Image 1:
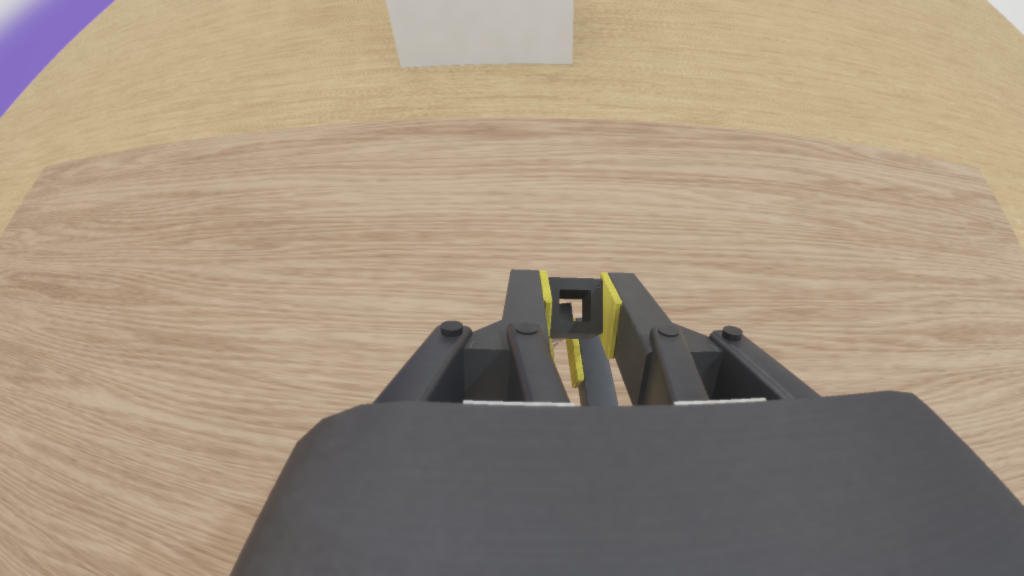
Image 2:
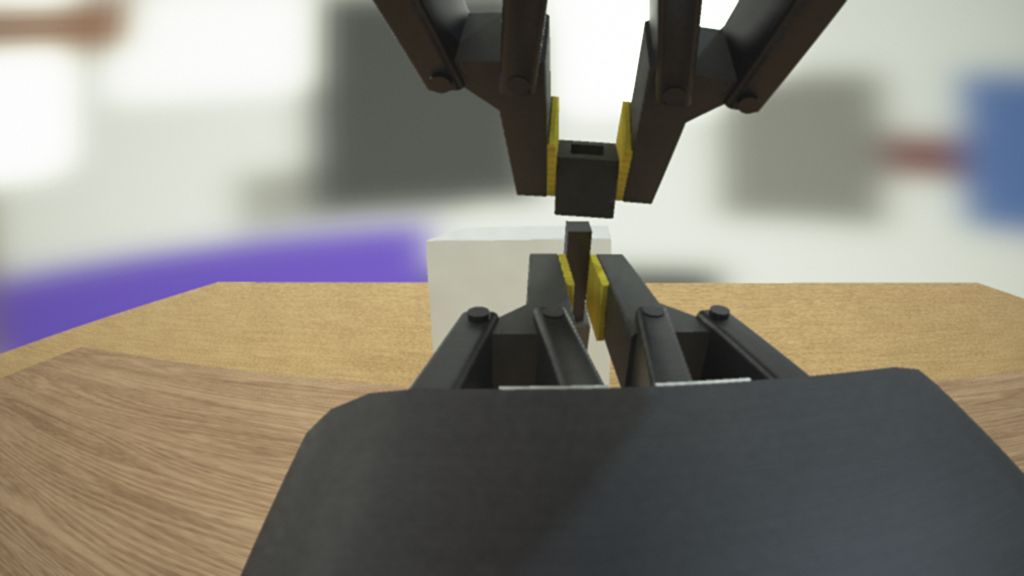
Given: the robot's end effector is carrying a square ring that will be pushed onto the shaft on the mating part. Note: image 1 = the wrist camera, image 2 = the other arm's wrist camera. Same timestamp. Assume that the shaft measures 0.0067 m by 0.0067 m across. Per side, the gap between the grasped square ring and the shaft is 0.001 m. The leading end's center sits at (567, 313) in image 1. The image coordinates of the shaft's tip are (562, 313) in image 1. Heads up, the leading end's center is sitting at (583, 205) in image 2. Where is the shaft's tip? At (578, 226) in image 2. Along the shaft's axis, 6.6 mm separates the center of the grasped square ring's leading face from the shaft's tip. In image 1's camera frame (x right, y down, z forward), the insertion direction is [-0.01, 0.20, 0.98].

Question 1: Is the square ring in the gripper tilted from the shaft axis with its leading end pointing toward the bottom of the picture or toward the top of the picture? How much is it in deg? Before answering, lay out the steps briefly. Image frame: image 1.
Leading end at (567, 313)
10 mm back along its center line: (572, 308)
If it were straight, that would be at (572, 308)
The difference has a component of 0.0 px toward the top of the picture
At about 3.5 px/mm, that's 0.0 / 3.5 = 0.0 mm
Its back end leans asin(0.0 / 10) = 0° that way
Answer: 0 degrees

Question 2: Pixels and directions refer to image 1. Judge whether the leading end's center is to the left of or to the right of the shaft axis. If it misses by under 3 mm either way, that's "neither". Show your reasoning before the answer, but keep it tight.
Leading end at (567, 313), shaft at (562, 313)
Gap along the axis ≈ 6.6 mm
Pushed straight on, it lands at (565, 316)
Its miss has a component of 2.8 px to the right
Scale that way ≈ 3.14 px/mm
Offset = 2.8 / 3.14 = 0.9 mm
Answer: neither

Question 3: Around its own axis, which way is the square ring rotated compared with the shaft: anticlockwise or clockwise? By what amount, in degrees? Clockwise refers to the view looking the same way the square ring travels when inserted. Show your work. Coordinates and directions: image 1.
Across its leading end, its midline runs from (542, 312) to (592, 314)
Matched to the shaft, that would run from (542, 316) to (592, 310)
So it's rolled about 7° clockwise
Answer: Clockwise, 7 degrees

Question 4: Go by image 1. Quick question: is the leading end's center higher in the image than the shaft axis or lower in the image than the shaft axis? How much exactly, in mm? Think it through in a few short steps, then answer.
Leading end at (567, 313), shaft at (562, 313)
Gap along the axis ≈ 6.6 mm
Pushed straight on, it lands at (565, 316)
Its miss has a component of 2.8 px toward the bottom of the picture
Scale that way ≈ 3.14 px/mm
Offset = 2.8 / 3.14 = 0.9 mm
Answer: Lower, 0.9 mm

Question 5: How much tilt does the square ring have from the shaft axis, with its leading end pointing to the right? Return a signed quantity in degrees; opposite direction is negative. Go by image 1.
0
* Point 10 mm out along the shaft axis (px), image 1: (566, 308)
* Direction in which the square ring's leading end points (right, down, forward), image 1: [-0.01, 0.20, 0.98]
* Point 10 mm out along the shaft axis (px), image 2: (581, 192)
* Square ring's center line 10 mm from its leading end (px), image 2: (586, 170)
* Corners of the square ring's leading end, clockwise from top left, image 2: (556, 192), (610, 196), (613, 219), (553, 215)
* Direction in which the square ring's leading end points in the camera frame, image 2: [0.00, 0.84, 0.54]
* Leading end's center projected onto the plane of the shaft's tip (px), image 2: (582, 227)
